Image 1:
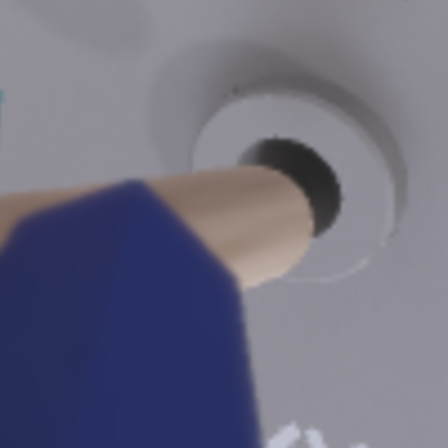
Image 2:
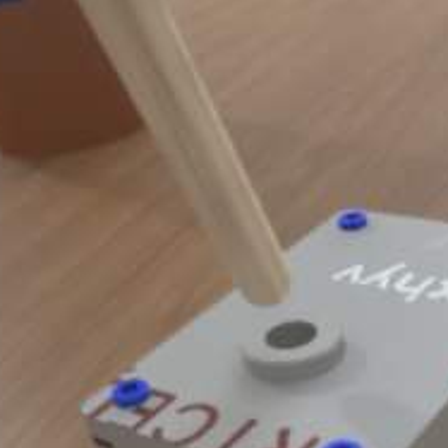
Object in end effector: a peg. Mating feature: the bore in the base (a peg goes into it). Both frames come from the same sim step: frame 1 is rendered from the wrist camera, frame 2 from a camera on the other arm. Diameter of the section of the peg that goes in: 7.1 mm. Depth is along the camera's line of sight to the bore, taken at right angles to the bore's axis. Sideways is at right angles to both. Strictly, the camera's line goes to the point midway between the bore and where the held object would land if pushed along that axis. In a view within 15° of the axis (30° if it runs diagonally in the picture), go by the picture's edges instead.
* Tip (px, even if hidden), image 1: [270, 218]
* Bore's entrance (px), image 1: [287, 189]
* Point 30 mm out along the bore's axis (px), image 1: [64, 407]
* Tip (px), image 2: [274, 298]
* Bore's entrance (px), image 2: [291, 334]
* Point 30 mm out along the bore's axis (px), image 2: [248, 108]
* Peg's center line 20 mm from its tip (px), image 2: [212, 177]
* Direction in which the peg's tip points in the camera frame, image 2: [0.29, 0.57, 0.77]
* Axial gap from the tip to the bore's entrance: 6 mm
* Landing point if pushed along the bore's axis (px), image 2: [281, 336]
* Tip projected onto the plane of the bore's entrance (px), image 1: [304, 183]

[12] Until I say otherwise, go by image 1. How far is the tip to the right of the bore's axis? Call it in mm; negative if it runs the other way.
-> 1

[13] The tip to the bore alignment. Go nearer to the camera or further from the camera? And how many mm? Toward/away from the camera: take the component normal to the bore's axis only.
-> 1 mm further

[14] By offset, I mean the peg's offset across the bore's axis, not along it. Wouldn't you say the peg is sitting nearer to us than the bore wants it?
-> Yes

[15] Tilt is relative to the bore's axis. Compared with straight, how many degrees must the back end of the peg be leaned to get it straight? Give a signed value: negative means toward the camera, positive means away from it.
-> +17°
